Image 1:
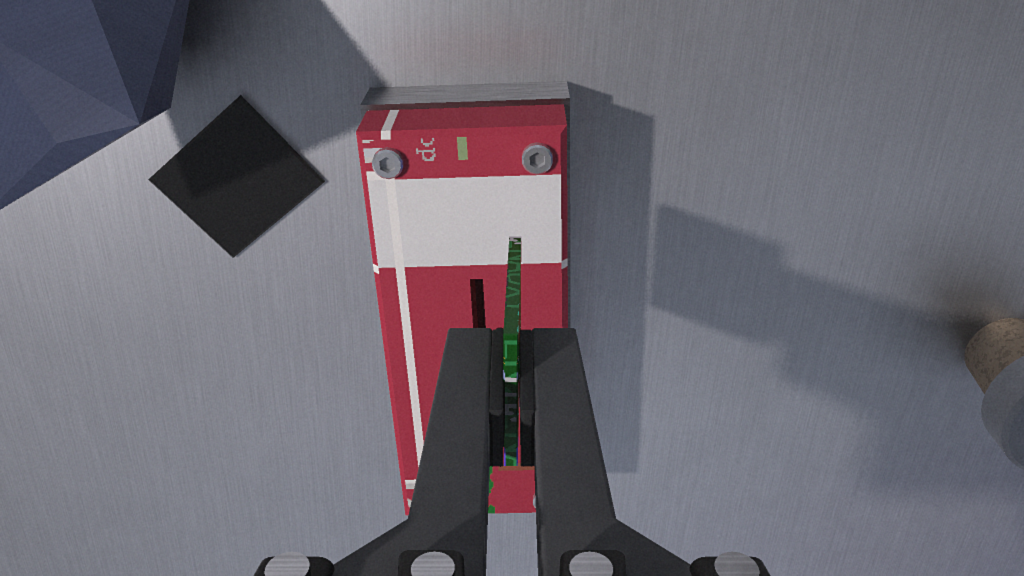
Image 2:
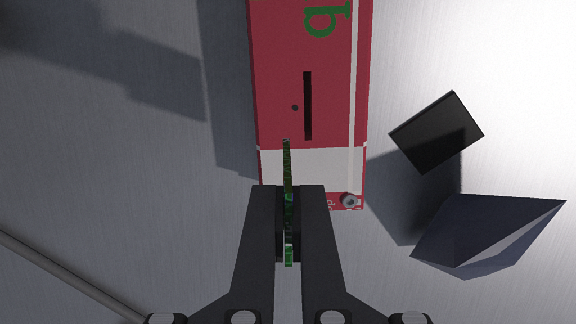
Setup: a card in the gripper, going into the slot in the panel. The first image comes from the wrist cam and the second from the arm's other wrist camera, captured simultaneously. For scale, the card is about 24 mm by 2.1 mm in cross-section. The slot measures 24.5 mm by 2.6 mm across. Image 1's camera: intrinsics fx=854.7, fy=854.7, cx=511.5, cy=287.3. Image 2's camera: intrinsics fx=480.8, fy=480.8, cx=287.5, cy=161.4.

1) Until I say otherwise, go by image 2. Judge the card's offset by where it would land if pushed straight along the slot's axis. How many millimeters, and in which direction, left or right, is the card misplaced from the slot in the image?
8.2 mm, left
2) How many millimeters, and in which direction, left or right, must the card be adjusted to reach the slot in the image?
8.2 mm, right
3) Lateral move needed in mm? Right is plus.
8.2 mm
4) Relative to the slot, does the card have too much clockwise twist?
Yes.
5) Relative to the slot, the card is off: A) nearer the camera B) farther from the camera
B
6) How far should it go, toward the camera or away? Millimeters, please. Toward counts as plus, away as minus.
+15.8 mm
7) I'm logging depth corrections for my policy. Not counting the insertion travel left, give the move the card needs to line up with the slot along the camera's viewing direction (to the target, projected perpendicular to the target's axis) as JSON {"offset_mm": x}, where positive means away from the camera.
{"offset_mm": -15.8}
